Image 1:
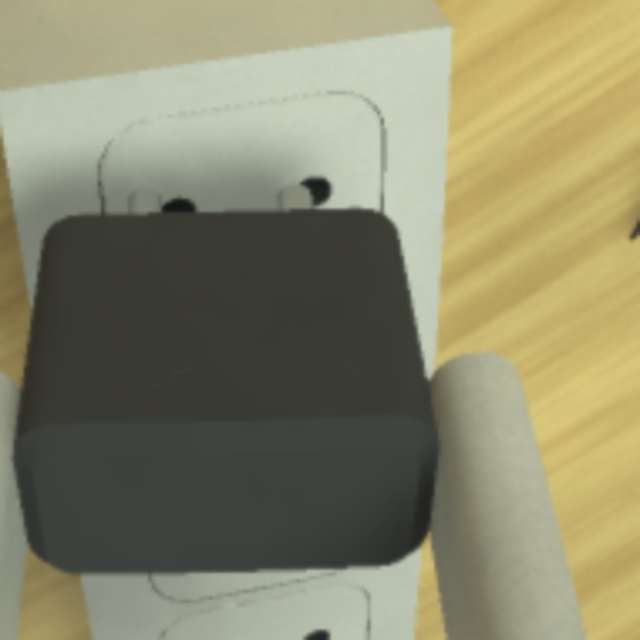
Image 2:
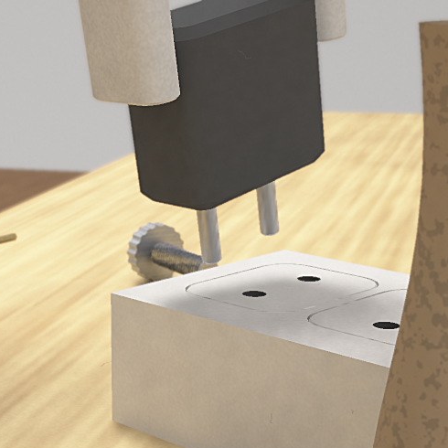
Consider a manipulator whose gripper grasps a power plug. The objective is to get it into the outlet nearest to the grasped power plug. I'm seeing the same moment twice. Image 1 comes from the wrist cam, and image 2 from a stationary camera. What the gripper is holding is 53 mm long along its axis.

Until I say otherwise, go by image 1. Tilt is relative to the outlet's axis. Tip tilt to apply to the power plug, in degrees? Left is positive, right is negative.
+10°
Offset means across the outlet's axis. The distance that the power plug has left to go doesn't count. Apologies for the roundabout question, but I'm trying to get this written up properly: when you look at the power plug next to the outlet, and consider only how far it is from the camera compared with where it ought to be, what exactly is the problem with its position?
It's too close to the camera
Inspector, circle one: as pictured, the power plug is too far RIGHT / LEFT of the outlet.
Left
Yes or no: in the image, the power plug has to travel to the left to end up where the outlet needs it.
No
